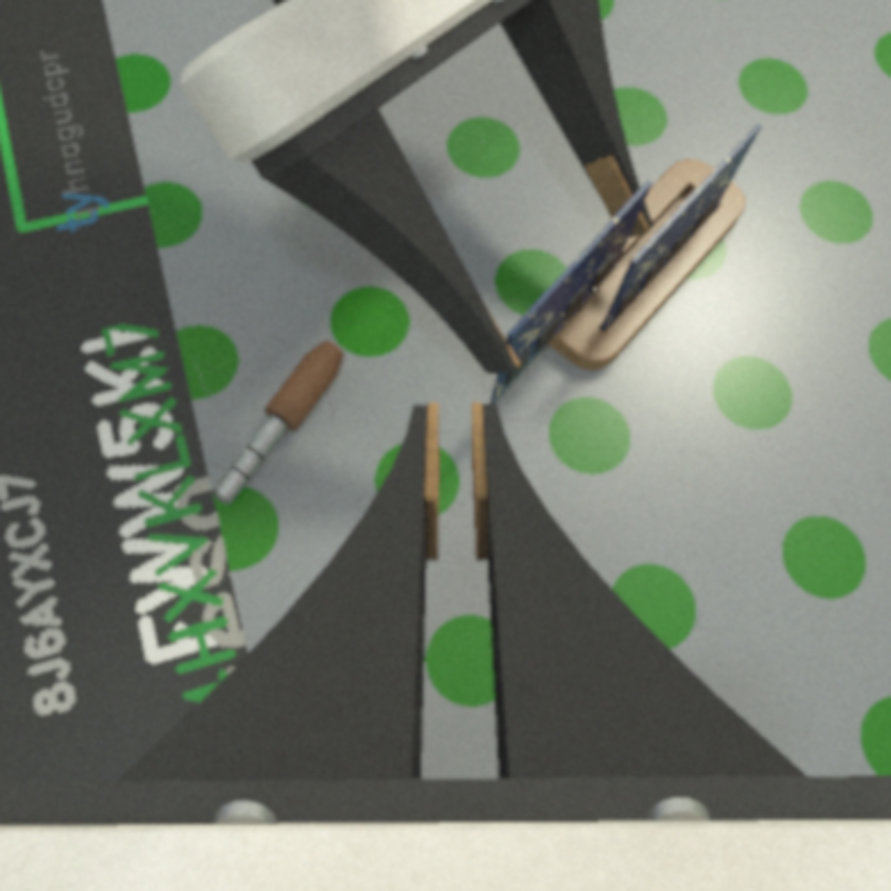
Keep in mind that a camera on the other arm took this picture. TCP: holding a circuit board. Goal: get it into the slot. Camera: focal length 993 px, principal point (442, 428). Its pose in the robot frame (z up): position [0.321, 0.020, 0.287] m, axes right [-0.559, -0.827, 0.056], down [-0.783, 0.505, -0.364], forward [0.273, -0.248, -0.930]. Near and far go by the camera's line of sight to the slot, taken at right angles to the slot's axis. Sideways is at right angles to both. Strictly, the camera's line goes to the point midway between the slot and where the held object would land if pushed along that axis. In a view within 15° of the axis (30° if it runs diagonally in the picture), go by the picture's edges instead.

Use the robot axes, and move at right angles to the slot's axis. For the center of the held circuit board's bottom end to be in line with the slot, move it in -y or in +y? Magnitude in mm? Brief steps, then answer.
Move right ≈ 13.5 mm, along [-0.83, -0.55, 0.00]
Move away from the camera ≈ 42.5 mm, along [0.55, -0.83, 0.00]
y: 13.5 × -0.55 + 42.5 × -0.83 = -42.7 mm
Final answer: -y, 42.7 mm
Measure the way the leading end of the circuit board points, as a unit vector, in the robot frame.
[0.00, 0.00, -1.00]
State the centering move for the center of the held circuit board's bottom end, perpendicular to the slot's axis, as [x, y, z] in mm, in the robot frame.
[12.2, -42.9, 0.0]
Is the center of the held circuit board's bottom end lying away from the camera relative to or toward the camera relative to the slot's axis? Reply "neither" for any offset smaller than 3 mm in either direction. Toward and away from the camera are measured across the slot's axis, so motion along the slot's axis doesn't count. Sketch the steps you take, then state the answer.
Leading end at (554, 333), slot at (636, 245)
Gap along the axis ≈ 1.3 mm
Pushed straight in, it lands at (554, 335)
Its miss has a component of 113.8 px toward the camera
Scale that way ≈ 2.68 px/mm
Offset = 113.8 / 2.68 = 42.5 mm
Final answer: Toward
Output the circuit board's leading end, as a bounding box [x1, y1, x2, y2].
[491, 268, 614, 403]
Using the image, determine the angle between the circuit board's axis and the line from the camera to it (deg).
29°
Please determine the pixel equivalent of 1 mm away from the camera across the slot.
2.6
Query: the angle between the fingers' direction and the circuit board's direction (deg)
54°
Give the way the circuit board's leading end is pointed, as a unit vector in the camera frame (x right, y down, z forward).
[-0.06, 0.37, 0.93]
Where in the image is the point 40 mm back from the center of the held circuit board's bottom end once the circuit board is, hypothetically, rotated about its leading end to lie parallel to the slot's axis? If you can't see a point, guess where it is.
(578, 268)
